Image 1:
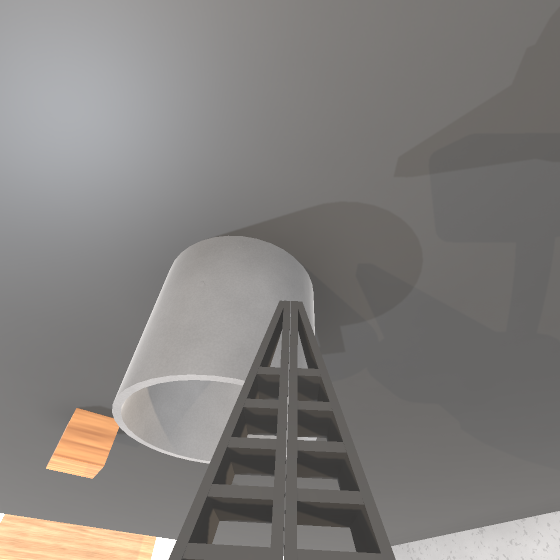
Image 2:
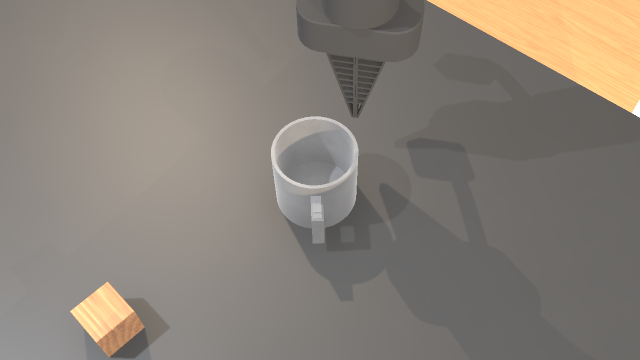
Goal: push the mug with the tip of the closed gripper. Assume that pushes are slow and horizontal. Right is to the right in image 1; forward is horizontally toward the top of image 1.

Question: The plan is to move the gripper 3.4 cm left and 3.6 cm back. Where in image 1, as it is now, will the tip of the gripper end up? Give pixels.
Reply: (204, 367)

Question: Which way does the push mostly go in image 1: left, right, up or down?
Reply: left

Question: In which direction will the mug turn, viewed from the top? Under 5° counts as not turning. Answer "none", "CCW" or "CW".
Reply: CCW

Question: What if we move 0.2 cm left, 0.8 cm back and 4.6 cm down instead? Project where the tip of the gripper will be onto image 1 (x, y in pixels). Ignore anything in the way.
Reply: (288, 244)

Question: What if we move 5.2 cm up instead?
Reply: (285, 493)
